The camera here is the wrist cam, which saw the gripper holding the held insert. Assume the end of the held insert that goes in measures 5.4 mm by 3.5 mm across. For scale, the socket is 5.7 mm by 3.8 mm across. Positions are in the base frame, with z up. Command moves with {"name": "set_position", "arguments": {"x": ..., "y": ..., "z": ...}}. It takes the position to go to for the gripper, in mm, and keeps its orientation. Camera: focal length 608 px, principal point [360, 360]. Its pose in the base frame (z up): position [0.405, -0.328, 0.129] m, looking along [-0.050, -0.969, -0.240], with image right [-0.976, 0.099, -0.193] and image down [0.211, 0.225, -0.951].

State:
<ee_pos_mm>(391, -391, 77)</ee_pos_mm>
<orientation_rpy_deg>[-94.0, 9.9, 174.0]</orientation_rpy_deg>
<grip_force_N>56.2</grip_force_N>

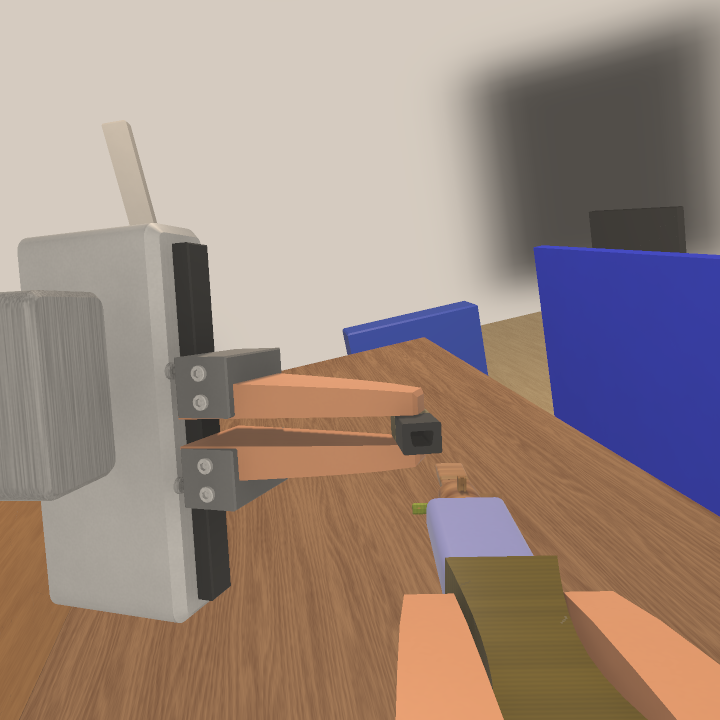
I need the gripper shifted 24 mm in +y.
{"name": "set_position", "arguments": {"x": 391, "y": -367, "z": 77}}
